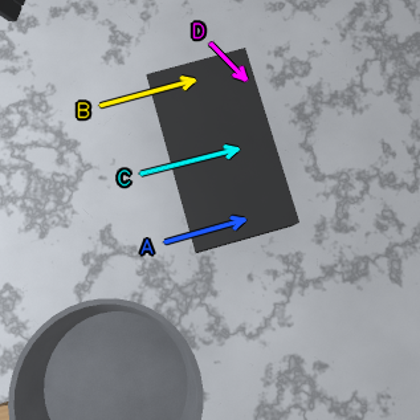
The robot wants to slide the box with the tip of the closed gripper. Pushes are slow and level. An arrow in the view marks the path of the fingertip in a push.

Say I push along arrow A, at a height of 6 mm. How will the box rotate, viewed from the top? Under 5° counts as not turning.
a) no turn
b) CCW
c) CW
b
